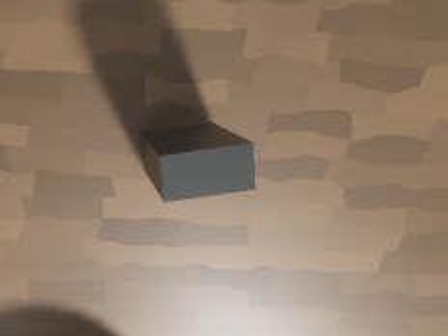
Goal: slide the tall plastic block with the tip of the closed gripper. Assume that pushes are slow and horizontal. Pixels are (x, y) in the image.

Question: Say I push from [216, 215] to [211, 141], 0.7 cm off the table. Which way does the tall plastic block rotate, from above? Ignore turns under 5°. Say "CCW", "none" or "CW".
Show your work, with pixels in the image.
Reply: In the image, it goes mostly up.
The center of mass is at [190, 157]. Projected to the push's height, it's at [179, 147].
The push's line passes right of the center of mass.
Pushing up, right of the center of mass, turns it counterclockwise.
Answer: CCW
